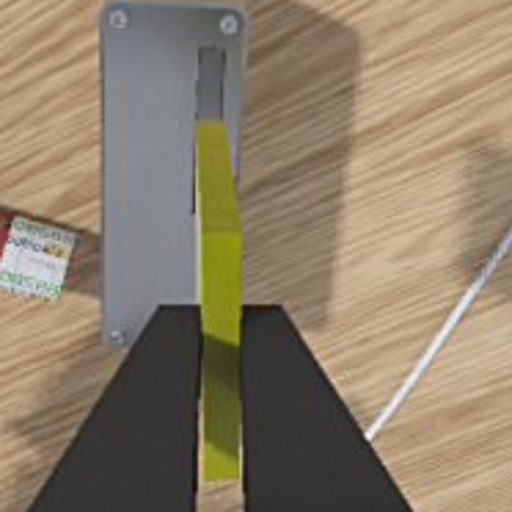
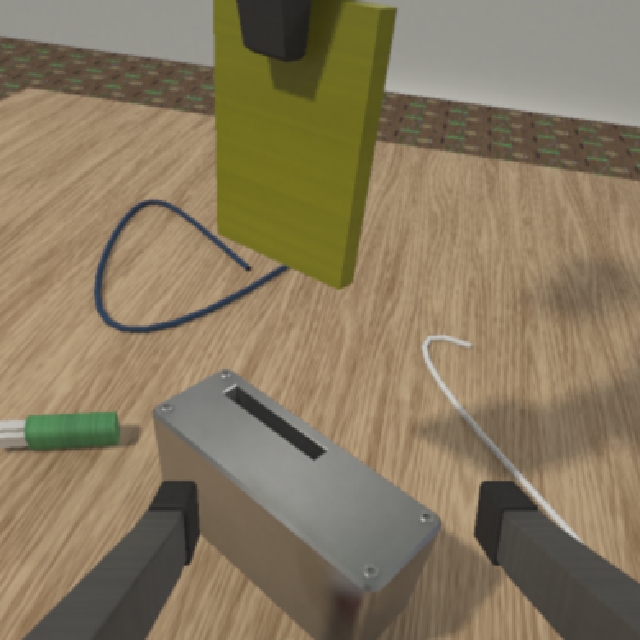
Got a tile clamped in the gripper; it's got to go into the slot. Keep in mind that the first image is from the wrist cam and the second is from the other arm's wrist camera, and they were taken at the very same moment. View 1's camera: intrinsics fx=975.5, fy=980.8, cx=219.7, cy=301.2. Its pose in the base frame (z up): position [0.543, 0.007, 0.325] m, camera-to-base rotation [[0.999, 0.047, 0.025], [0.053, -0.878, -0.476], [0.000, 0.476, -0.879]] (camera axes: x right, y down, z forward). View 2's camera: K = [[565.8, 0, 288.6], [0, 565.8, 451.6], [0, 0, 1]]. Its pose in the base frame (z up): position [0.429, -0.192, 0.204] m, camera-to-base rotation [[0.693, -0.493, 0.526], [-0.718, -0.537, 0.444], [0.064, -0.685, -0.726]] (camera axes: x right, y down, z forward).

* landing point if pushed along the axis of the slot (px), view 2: (272, 416)
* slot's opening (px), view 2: (272, 420)
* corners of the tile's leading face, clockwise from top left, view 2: (217, 234), (231, 228), (353, 283), (339, 291)

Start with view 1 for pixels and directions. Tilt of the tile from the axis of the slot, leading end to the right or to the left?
left

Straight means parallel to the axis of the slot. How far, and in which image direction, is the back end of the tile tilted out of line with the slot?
2° to the right

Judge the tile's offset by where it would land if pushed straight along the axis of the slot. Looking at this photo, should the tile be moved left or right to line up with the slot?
It should be moved left.

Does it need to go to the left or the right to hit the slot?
left
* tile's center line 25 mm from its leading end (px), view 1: (214, 271)

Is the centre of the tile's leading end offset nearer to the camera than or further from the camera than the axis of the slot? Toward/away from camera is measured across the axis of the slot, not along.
nearer

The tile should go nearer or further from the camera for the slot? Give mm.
Further, 1 mm.
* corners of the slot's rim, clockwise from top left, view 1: (198, 49), (225, 50), (216, 216), (191, 214)
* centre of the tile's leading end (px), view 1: (210, 224)
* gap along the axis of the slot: 66 mm
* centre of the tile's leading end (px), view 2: (281, 257)
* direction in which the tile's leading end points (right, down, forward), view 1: [-0.04, -0.45, 0.89]
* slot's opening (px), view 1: (207, 136)
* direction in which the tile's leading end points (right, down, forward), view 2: [-0.07, 0.72, 0.69]

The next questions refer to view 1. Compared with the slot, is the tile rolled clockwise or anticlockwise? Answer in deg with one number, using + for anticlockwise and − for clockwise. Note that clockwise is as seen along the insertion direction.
3
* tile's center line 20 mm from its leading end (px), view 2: (286, 188)
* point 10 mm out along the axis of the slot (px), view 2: (274, 400)
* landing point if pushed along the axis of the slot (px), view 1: (212, 131)

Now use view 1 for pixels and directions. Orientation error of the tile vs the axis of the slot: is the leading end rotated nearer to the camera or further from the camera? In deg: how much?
1 deg further

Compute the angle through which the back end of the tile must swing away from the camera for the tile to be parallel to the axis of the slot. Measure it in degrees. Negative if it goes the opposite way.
1

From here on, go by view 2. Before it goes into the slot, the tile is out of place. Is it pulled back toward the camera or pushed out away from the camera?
Pushed out

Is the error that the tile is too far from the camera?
Yes

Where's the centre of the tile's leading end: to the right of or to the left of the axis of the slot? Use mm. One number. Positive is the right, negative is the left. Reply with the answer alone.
0
